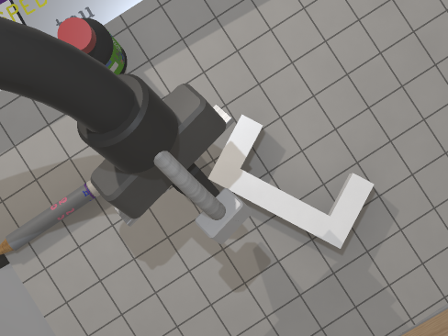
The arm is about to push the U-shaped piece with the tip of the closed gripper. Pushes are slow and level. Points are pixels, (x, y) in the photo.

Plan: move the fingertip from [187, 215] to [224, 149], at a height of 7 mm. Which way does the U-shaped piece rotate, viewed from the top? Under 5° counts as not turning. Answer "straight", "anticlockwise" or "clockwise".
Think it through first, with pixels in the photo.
In the photo, it goes mostly up.
The center of mass is at [285, 190].
The push's line passes left of the center of mass.
Pushing up, left of the center of mass, turns it clockwise.
Answer: clockwise
